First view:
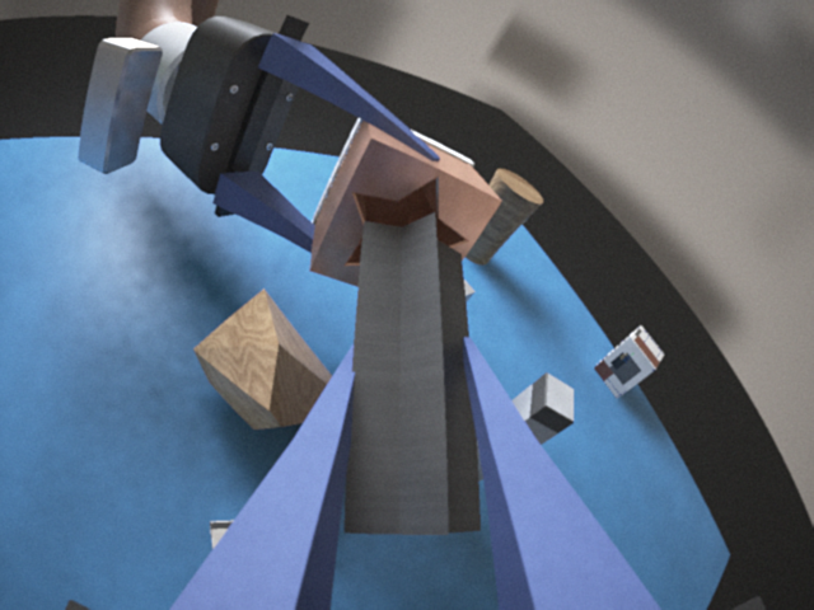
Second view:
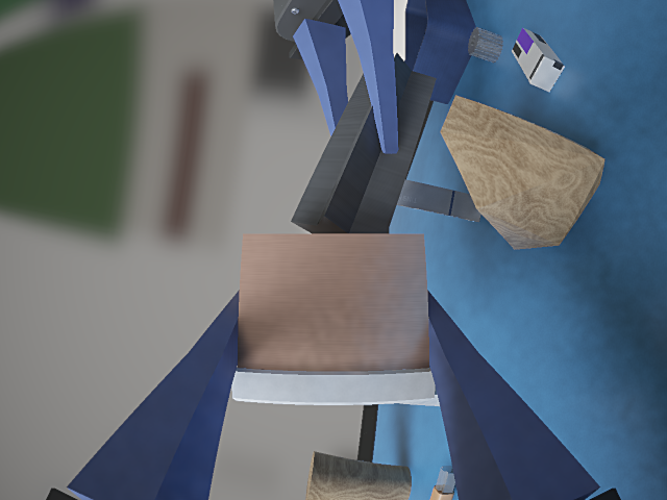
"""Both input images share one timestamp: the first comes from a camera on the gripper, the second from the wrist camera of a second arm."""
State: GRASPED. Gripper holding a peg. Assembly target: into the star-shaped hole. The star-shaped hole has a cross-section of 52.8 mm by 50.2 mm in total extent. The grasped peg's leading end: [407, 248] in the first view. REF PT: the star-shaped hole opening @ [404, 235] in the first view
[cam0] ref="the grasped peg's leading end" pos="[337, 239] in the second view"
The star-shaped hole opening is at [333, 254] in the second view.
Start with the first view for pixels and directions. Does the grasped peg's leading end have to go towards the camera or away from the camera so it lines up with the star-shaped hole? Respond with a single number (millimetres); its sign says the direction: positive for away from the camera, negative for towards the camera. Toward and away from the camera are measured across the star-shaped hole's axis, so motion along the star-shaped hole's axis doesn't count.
-2.4

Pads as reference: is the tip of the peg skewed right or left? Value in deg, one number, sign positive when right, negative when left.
0.0

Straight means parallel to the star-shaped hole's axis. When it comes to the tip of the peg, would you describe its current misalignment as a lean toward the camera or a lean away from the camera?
Toward

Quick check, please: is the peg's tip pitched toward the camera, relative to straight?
Yes

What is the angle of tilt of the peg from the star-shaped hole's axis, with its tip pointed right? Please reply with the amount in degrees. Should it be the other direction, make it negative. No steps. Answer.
12.1

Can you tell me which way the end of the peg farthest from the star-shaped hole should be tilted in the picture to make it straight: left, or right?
Right
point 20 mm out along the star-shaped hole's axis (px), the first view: [411, 259]
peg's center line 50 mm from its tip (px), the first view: [407, 361]
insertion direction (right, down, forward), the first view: [-0.14, -0.61, 0.78]
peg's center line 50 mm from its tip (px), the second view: [372, 152]
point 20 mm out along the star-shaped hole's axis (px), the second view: [333, 211]
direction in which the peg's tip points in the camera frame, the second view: [-0.36, 0.89, -0.27]
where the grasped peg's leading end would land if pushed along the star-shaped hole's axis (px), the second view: [337, 255]
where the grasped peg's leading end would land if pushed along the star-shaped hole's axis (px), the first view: [404, 239]

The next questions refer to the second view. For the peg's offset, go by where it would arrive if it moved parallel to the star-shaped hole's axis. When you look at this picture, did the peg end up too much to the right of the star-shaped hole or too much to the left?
right

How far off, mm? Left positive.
-1.9 mm
